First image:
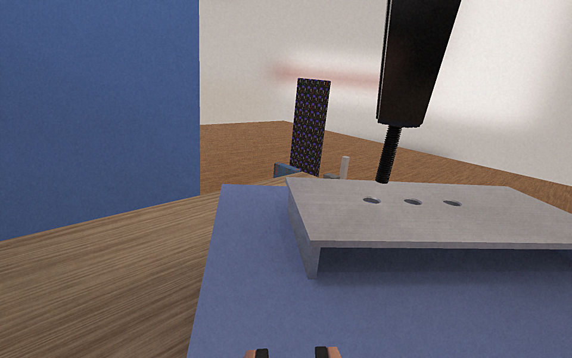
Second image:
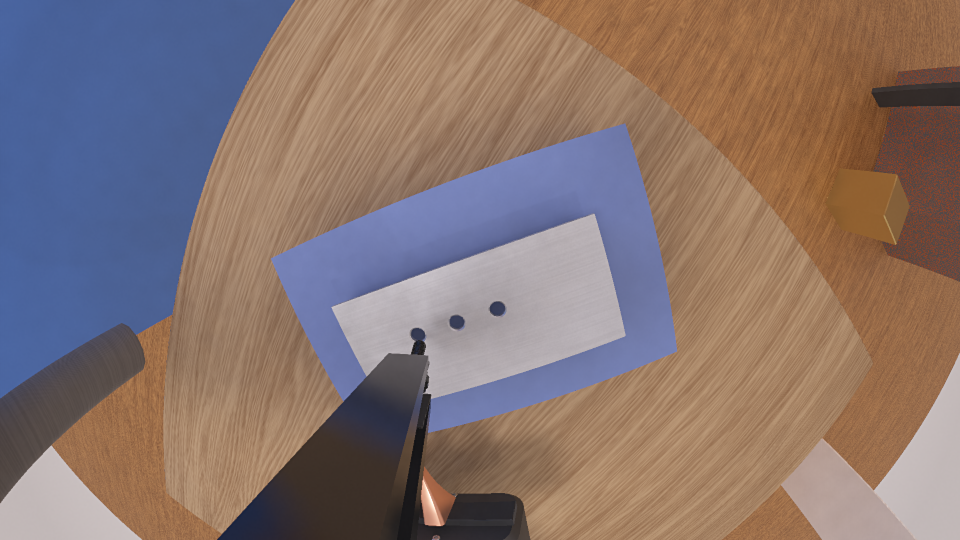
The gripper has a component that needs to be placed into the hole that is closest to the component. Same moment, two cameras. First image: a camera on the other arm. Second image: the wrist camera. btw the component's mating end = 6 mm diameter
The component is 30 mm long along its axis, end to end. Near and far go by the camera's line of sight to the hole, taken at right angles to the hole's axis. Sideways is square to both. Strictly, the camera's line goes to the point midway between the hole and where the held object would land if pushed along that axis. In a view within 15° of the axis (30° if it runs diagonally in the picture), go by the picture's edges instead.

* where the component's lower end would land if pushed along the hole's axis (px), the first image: (377, 201)
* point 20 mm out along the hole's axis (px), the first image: (379, 157)

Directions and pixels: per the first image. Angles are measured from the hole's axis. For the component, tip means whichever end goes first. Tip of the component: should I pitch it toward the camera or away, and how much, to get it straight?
Toward, 3°

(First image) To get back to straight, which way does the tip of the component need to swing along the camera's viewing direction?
Toward the camera
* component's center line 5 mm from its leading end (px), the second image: (418, 350)
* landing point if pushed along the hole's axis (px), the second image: (423, 336)
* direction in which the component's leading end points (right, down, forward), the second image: [-0.02, -0.31, 0.95]
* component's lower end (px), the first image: (381, 181)

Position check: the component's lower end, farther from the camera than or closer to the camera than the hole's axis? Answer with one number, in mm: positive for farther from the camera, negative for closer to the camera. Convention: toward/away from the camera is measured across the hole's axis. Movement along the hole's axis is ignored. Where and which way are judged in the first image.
-0.1
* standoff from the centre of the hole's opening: 9.5 mm
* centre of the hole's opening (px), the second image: (417, 335)
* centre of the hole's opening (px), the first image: (371, 199)
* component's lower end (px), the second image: (419, 345)

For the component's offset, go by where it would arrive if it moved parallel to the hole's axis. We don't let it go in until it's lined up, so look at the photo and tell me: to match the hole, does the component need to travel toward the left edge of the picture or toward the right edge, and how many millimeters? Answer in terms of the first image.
Toward the left edge, 2.7 mm

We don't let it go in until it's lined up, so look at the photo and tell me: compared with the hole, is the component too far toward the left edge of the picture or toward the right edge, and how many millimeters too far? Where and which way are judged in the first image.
Toward the right edge, 2.7 mm
